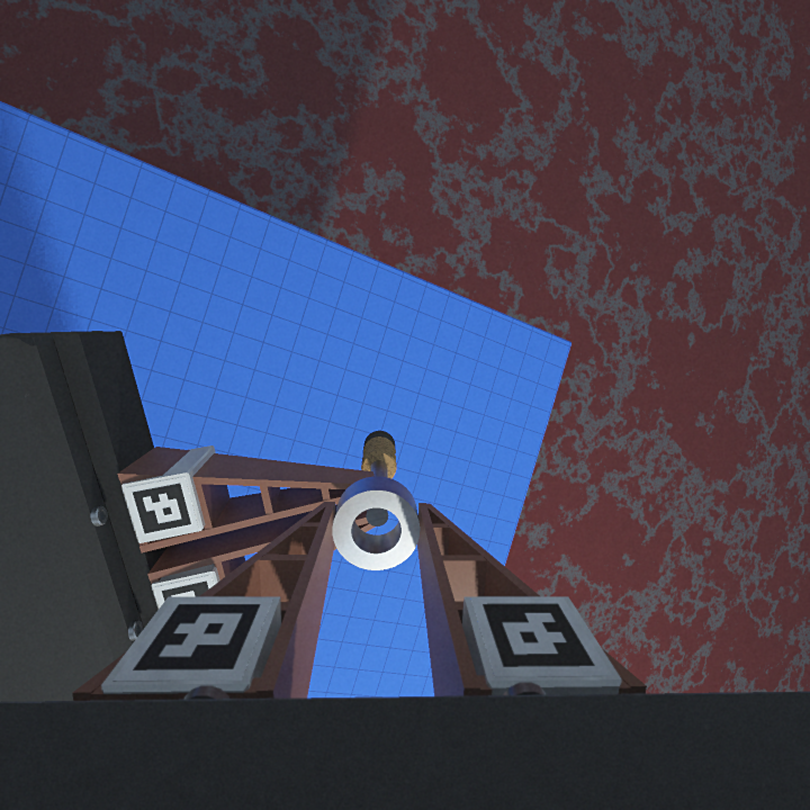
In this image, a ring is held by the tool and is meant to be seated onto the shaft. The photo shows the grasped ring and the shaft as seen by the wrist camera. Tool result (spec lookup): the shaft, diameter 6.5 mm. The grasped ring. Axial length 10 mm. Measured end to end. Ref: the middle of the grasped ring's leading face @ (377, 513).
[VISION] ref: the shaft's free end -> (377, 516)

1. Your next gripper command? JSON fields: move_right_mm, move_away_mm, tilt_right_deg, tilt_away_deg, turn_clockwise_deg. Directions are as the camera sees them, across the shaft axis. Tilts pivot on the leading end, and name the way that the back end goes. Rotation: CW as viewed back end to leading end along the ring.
{"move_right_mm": 0.1, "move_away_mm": 2.1, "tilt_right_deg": 0, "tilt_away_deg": 0, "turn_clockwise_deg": 0}
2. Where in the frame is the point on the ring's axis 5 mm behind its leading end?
(376, 522)
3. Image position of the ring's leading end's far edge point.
(375, 550)
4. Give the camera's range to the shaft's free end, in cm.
12.9 cm
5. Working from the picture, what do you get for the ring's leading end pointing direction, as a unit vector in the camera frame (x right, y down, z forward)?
[-0.05, -0.21, 0.98]
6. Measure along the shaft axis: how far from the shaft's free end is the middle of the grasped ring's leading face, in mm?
3 mm
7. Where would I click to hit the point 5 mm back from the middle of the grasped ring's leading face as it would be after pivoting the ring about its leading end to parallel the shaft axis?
(376, 522)
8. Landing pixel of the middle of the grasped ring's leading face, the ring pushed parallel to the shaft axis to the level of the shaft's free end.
(377, 509)
